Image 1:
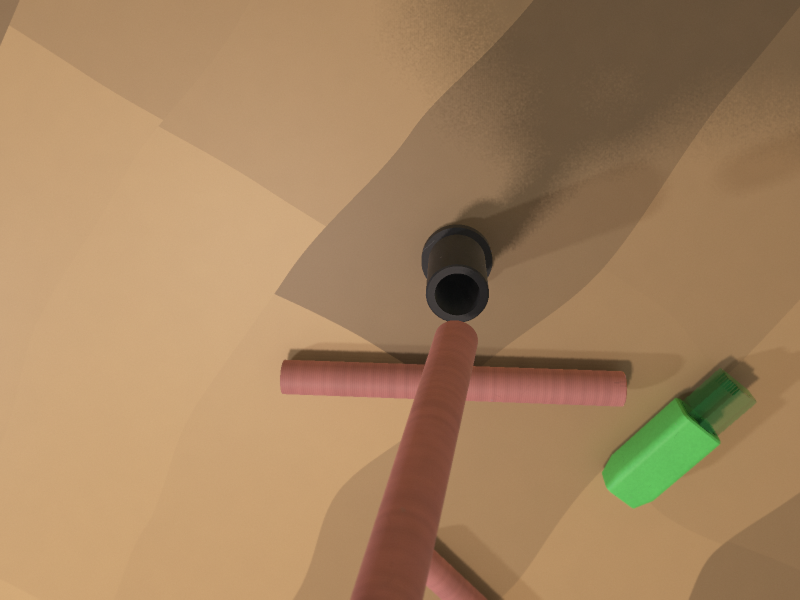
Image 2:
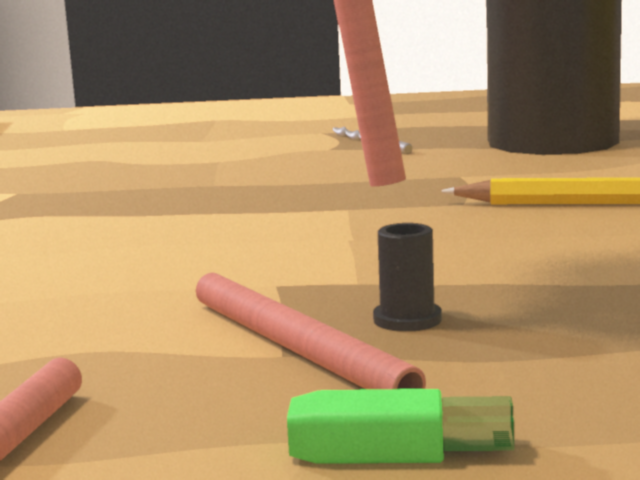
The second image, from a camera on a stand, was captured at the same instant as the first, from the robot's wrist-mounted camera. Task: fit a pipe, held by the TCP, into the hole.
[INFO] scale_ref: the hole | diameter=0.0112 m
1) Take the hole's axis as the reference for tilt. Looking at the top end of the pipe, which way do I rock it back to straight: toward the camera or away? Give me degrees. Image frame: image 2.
Toward the camera, 3°
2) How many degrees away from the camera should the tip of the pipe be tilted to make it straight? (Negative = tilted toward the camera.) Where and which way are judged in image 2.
3°
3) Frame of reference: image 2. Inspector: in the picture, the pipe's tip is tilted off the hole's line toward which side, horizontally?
Right
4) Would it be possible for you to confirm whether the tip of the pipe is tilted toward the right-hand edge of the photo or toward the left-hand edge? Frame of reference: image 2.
It is tilted toward the right-hand edge.
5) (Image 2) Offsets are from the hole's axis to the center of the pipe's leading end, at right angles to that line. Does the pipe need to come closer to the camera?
No.
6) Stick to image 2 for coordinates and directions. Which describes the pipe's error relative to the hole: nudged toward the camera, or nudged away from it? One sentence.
It's nudged toward the camera.
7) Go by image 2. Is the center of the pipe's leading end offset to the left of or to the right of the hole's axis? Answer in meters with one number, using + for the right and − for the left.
-0.0043
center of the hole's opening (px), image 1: [457, 294]
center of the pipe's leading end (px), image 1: [456, 339]
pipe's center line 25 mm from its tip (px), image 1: [439, 402]
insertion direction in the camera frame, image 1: [0.06, -0.39, 0.92]
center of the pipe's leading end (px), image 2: [388, 181]
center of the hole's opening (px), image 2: [405, 229]
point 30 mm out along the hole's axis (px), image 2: [402, 123]
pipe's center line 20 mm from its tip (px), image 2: [374, 110]
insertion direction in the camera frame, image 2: [0.05, 0.96, 0.27]
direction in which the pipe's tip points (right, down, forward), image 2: [0.20, 0.96, 0.20]
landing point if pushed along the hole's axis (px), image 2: [389, 232]
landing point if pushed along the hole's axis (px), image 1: [455, 314]
